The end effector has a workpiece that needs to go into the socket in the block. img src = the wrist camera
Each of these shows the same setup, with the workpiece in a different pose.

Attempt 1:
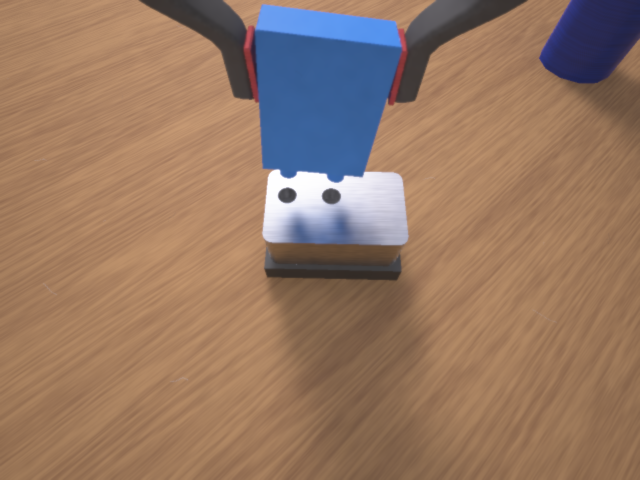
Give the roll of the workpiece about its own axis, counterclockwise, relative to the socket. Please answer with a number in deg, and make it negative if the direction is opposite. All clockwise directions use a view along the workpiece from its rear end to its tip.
0.0
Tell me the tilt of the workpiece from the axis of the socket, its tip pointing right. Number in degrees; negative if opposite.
-6.1
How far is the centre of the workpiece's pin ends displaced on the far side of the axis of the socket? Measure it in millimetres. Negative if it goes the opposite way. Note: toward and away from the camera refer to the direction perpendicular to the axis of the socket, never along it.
3.3
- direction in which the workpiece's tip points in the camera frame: [-0.11, 0.54, 0.83]

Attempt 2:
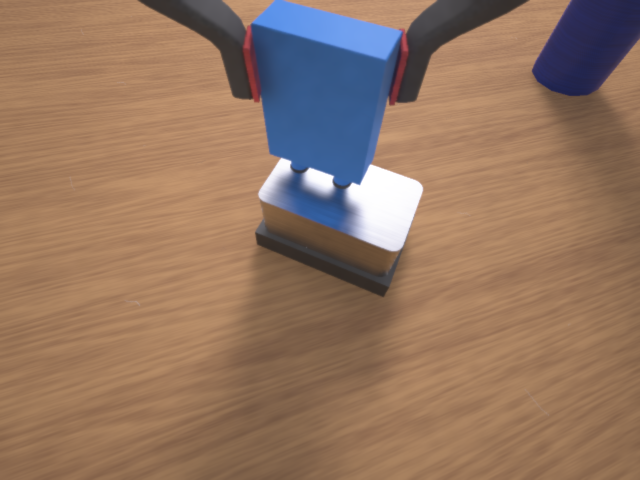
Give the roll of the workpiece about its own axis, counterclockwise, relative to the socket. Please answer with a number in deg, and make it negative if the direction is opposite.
0.0
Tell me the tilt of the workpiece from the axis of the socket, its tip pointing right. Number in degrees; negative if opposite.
0.6
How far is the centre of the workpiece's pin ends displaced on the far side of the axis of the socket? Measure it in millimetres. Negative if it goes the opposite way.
-0.1
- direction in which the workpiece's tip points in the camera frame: [-0.03, 0.50, 0.87]

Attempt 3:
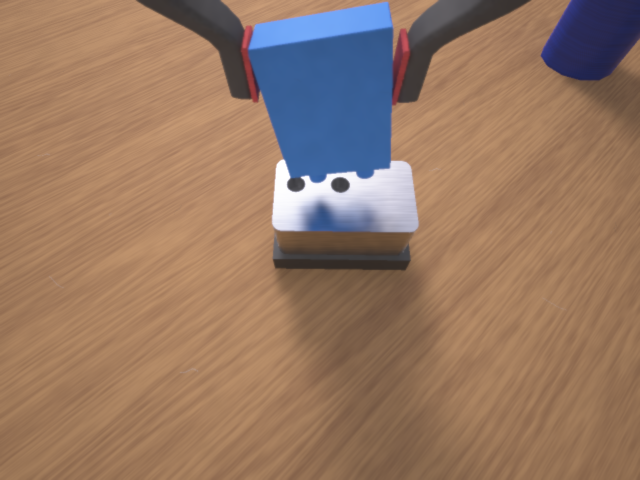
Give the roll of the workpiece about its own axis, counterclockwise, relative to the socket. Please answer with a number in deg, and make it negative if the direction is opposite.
-0.6
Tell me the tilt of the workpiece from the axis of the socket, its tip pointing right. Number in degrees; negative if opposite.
10.2
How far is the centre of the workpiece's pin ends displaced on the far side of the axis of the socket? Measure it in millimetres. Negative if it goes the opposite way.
-1.1
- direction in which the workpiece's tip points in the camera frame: [0.16, 0.55, 0.82]

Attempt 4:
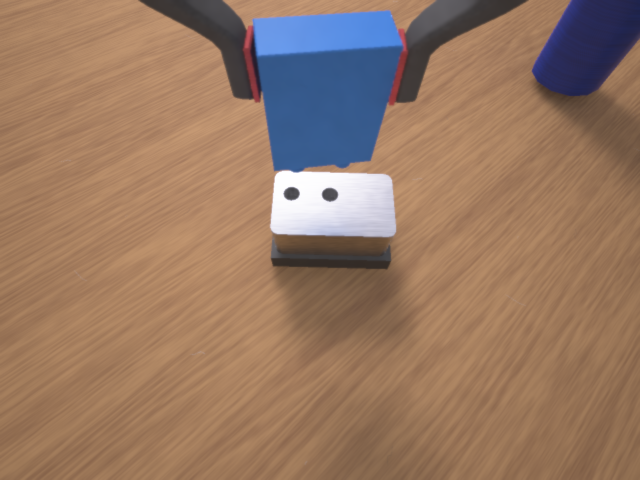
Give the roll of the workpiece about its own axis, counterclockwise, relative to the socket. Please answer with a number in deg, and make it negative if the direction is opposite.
10.3
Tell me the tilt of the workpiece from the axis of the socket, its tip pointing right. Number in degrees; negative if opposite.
-1.5
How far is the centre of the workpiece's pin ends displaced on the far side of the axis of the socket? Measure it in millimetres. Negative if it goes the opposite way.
-3.8
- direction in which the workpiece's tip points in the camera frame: [-0.04, 0.40, 0.92]
